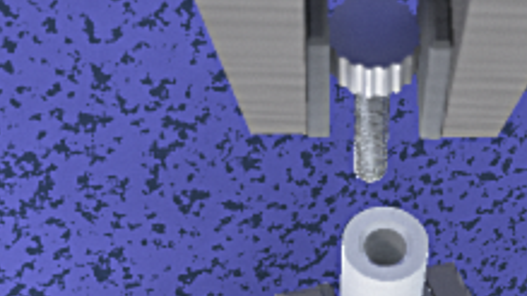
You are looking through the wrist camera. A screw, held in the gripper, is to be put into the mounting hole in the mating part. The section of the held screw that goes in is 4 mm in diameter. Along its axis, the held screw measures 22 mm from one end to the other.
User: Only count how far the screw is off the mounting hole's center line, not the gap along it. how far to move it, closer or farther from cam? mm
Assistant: closer, 3.1 mm
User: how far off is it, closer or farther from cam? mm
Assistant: farther, 3.1 mm
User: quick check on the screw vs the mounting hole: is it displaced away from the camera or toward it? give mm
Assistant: away from the camera, 3.1 mm
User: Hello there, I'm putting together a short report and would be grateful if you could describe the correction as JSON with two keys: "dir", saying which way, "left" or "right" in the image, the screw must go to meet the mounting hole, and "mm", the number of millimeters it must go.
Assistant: {"dir": "right", "mm": 2.6}
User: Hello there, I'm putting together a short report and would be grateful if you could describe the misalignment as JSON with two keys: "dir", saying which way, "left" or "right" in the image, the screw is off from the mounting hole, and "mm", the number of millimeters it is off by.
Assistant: {"dir": "left", "mm": 2.6}
